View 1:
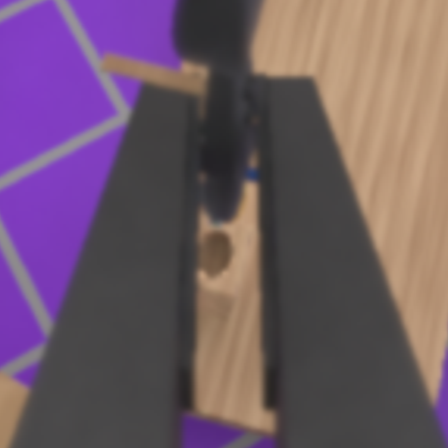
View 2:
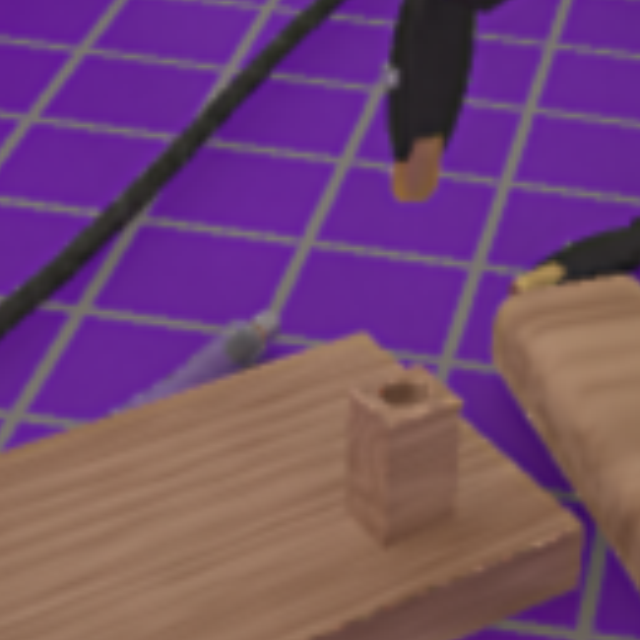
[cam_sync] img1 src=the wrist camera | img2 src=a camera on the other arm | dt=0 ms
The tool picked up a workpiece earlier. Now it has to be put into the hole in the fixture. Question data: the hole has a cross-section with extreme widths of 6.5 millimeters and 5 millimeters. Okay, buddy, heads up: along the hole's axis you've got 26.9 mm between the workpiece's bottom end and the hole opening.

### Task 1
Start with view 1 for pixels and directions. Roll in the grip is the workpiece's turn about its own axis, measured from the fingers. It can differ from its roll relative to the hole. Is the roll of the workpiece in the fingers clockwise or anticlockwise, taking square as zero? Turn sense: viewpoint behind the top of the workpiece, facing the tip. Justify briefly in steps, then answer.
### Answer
Across its tip, its midline runs from (214, 199) to (242, 206)
Square in the fingers, that would run from (214, 202) to (242, 202)
So it's rolled about 15° clockwise
=> clockwise
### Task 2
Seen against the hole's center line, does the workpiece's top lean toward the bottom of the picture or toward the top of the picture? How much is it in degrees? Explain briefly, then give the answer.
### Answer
Tip at (228, 202)
50 mm back along its center line: (228, 59)
If it were straight, that would be at (271, 30)
The difference has a component of 29.2 px toward the bottom of the picture
At about 12.56 px/mm, that's 29.2 / 12.56 = 2.3 mm
Its top leans asin(2.3 / 50) = 3° that way, so its tip points toward the top of the picture
=> down, 3°
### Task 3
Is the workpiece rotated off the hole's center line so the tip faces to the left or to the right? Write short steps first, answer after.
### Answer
Tip at (228, 202)
50 mm back along its center line: (228, 59)
If it were straight, that would be at (271, 30)
The difference has a component of 43.5 px to the left
At about 13.47 px/mm, that's 43.5 / 13.47 = 3.2 mm
Its top leans asin(3.2 / 50) = 4° that way, so its tip points to the right
=> right
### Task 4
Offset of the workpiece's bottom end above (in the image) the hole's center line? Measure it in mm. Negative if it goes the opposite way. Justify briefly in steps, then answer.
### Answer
Tip at (228, 202), hole at (214, 253)
Gap along the axis ≈ 26.9 mm
Pushed straight in, it lands at (215, 253)
Its miss has a component of 0.3 px toward the top of the picture
Scale that way ≈ 7.33 px/mm
Offset = 0.3 / 7.33 = 0.0 mm
=> 0.0
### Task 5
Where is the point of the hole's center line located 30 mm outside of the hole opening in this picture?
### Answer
(229, 196)
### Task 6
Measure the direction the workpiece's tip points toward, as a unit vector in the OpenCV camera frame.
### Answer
[0.00, 0.38, 0.93]
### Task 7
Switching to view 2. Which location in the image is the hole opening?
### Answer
(405, 392)
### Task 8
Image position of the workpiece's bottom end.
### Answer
(412, 194)
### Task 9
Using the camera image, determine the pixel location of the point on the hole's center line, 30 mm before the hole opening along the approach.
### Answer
(415, 170)
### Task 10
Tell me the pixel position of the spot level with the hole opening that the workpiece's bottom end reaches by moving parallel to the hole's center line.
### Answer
(404, 391)
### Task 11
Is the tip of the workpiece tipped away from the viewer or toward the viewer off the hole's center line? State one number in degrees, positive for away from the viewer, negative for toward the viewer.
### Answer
0
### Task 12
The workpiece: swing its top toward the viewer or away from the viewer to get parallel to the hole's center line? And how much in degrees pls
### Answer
0°
